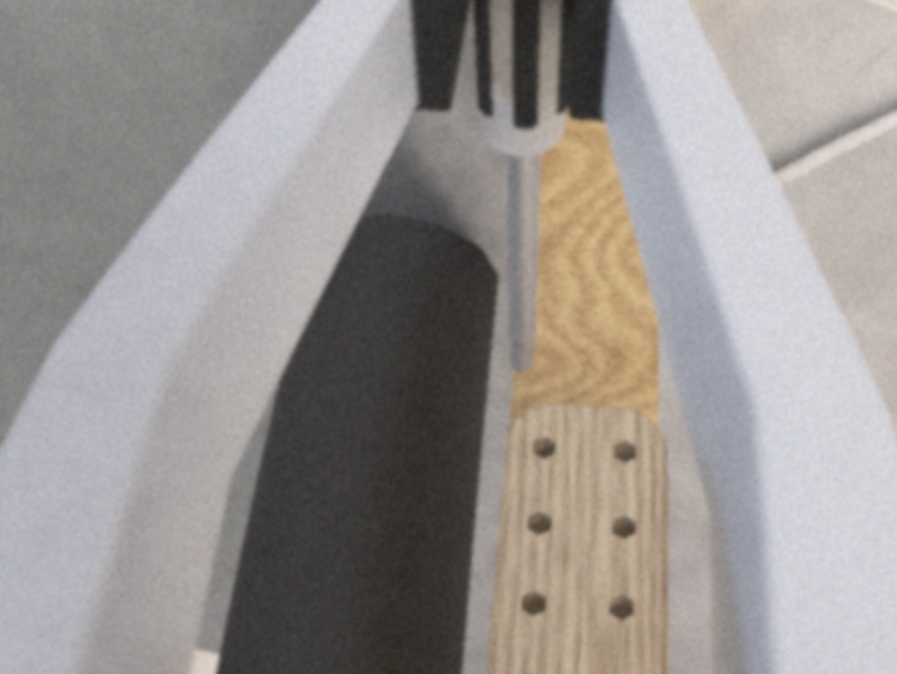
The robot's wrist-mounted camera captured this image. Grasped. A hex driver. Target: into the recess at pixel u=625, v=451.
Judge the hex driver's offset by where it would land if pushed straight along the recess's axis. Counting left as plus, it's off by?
23 mm

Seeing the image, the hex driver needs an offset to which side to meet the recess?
The right

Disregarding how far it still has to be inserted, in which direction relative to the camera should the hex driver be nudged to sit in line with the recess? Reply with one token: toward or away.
toward

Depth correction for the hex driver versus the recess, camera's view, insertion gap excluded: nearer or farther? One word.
nearer

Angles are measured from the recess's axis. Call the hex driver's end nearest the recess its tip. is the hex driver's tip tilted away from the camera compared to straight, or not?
yes

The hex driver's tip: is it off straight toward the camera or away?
Away, by 6°.
